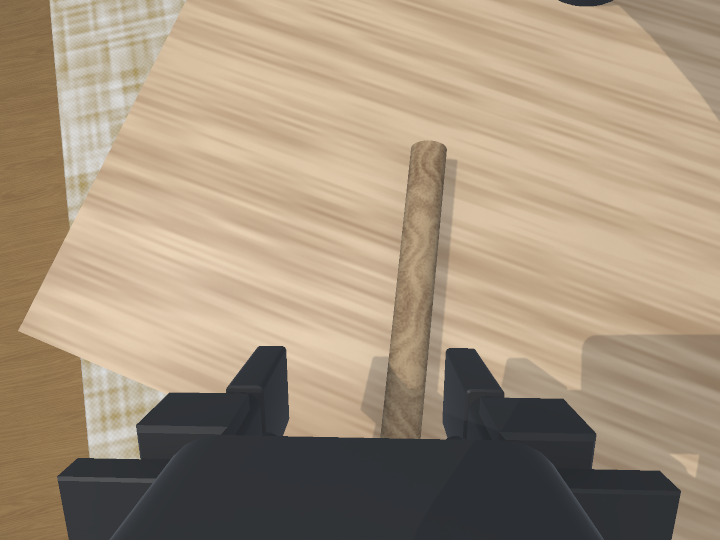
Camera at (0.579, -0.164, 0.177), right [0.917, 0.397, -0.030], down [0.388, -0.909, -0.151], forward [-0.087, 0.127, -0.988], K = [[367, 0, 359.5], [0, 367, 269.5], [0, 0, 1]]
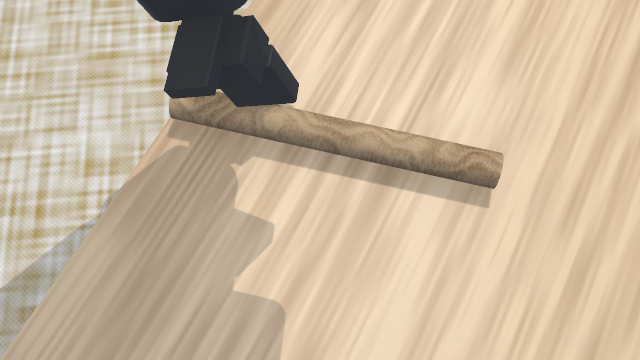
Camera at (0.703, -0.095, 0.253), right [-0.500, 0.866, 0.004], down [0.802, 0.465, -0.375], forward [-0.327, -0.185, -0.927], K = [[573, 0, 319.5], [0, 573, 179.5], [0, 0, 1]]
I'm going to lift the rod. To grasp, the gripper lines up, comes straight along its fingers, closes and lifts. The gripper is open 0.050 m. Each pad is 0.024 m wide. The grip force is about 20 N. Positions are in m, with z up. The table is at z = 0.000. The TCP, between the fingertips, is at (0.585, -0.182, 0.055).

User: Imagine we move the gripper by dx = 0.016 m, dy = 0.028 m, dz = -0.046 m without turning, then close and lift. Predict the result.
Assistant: It's held firmly, and lifts cleanly.

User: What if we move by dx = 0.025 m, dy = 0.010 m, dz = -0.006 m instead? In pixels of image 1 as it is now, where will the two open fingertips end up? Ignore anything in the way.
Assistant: (370, 384) and (520, 386)

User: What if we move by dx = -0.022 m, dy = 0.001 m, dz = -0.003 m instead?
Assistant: (233, 353) and (382, 355)
